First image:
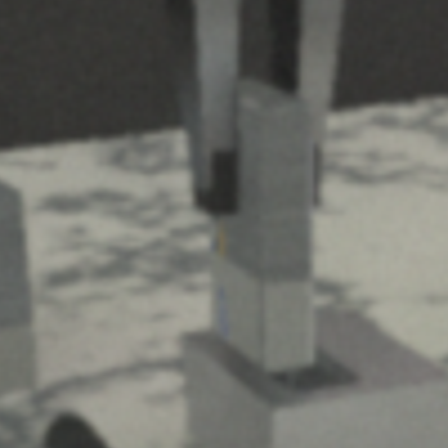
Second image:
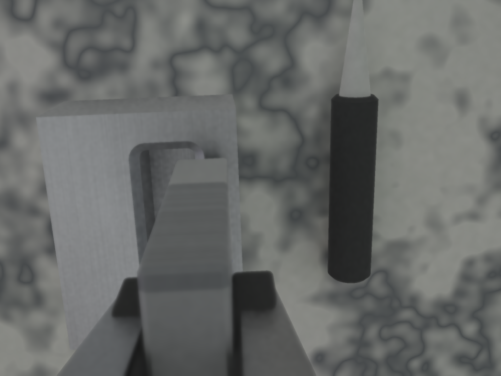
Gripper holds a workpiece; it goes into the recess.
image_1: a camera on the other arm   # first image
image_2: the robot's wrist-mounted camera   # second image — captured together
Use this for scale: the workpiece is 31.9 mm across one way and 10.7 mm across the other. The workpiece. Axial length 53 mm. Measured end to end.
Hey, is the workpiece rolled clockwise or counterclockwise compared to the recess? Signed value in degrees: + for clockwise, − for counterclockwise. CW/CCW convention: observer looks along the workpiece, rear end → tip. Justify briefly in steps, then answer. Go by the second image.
Across its tip, its midline runs from (184, 231) to (227, 229)
Matched to the recess, that would run from (184, 231) to (227, 229)
So it's rolled about 0°
Answer: 0
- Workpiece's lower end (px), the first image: (260, 348)
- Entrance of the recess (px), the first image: (295, 361)
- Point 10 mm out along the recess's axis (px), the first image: (293, 315)
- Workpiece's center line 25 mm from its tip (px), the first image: (259, 231)
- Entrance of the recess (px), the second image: (171, 224)
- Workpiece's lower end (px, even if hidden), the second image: (206, 230)
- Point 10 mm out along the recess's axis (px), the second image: (168, 241)
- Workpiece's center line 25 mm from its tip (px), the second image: (201, 282)
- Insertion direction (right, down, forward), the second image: [-0.07, -0.29, 0.95]
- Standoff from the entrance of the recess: 4.0 mm
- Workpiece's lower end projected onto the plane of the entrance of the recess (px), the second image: (206, 223)
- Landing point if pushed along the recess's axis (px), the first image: (261, 366)
